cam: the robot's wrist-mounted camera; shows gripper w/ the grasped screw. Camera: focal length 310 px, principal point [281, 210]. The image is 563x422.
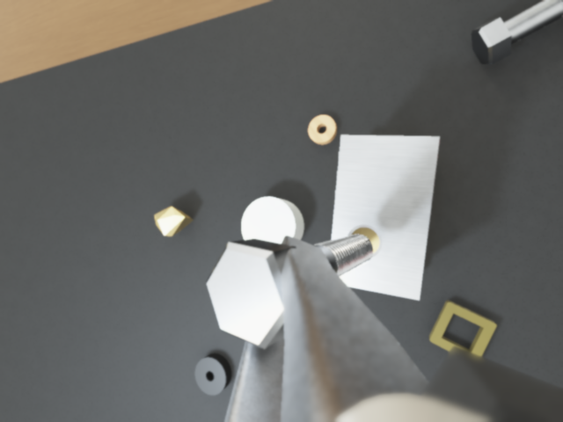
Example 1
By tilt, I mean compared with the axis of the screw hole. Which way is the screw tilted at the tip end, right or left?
Right
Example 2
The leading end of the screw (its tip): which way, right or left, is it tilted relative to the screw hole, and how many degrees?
Right, 10°
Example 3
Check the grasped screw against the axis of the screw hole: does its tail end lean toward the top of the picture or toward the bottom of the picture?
Up
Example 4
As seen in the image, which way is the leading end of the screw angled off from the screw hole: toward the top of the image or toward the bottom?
bottom
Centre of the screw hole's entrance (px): [364, 241]
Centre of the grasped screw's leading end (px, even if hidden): [358, 249]
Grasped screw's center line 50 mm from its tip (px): [327, 261]
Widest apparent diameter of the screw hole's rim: 30 px
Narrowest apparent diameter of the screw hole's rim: 29 px
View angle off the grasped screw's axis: 20°
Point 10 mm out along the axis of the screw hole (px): [362, 244]
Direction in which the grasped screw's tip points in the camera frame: [0.53, -0.02, 0.85]
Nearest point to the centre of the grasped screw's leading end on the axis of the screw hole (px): [357, 249]
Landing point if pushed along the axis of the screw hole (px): [364, 241]
